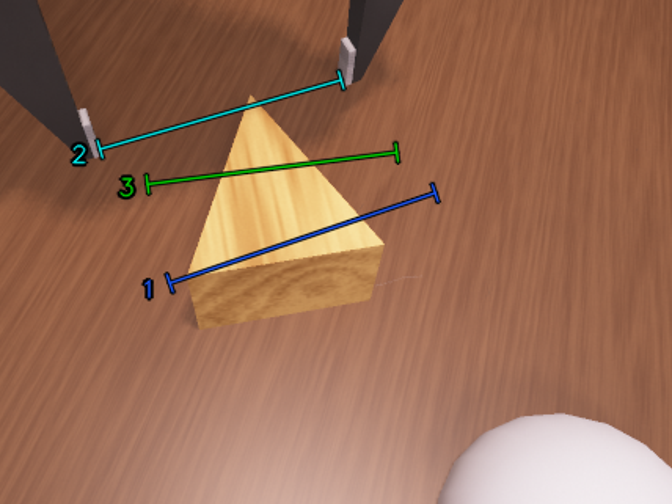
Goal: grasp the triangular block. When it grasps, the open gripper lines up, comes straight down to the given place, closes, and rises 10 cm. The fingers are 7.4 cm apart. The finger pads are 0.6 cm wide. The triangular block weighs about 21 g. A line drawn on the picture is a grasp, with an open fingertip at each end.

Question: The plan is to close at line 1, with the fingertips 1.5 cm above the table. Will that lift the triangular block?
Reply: Yes.
